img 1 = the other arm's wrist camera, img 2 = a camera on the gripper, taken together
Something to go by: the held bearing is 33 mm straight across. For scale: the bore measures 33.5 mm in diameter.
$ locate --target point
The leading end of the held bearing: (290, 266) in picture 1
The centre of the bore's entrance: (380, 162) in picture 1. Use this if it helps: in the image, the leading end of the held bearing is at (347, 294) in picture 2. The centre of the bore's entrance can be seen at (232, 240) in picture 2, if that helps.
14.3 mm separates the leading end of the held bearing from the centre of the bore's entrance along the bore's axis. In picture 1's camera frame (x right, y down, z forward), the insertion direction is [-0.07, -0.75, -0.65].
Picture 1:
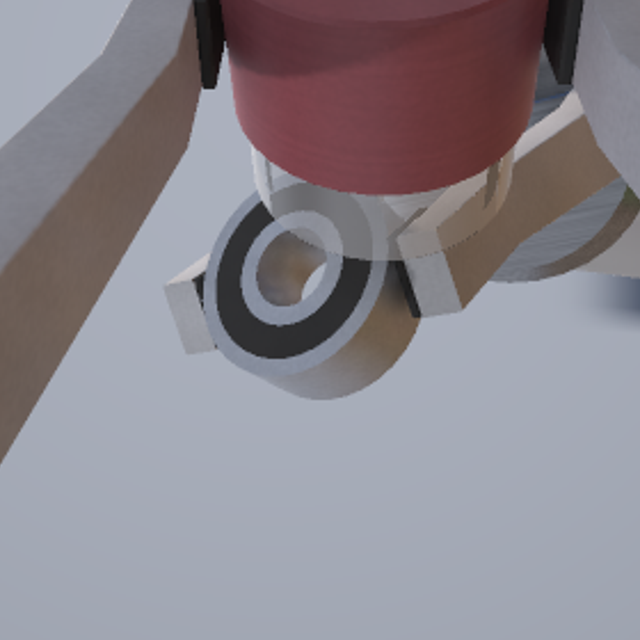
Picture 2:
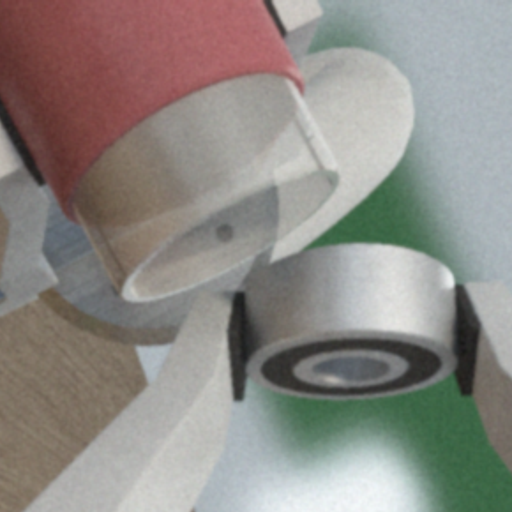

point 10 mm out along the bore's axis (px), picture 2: (264, 300)
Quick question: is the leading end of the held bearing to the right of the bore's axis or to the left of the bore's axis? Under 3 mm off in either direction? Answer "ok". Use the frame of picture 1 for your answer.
left
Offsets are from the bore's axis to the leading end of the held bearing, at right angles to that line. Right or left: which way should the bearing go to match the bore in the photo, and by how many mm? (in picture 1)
Right, 14.0 mm
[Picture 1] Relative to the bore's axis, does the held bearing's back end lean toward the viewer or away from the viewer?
away
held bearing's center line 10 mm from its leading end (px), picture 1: (324, 289)
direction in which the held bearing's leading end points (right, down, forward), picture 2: [0.00, -0.97, 0.25]
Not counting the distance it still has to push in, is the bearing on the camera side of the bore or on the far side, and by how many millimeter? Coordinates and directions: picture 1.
On the camera side, 7.1 mm.
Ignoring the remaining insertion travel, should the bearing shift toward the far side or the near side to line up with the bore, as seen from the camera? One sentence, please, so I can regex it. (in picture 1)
It should shift toward the far side.
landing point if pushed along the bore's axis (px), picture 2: (305, 215)
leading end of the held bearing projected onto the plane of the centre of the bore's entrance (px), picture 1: (284, 202)
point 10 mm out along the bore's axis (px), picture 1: (380, 208)
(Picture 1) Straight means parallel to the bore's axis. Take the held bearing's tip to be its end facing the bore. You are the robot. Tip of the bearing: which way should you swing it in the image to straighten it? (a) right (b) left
a
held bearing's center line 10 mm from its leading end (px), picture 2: (349, 352)
